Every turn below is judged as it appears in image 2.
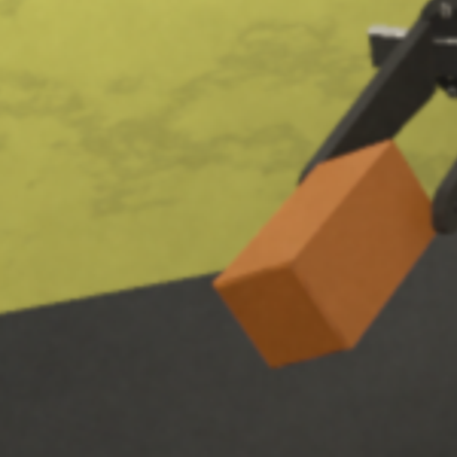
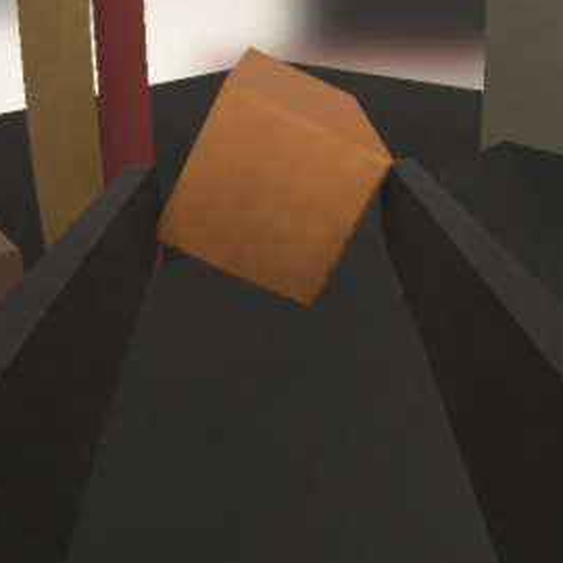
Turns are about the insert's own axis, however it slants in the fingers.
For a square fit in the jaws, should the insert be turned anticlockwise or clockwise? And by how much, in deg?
27.1 degrees anticlockwise
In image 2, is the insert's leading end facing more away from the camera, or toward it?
Away
